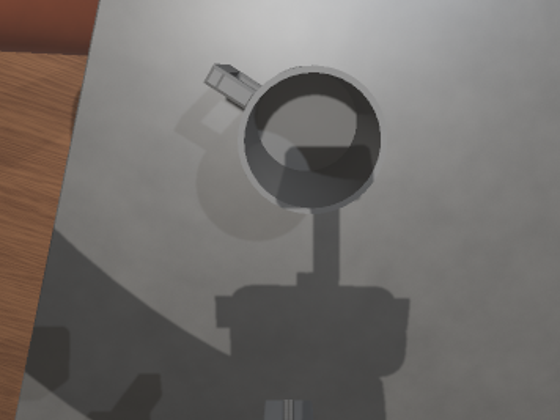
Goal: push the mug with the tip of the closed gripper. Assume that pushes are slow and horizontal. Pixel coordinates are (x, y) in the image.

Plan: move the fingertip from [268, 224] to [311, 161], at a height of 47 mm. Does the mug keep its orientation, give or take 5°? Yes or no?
No
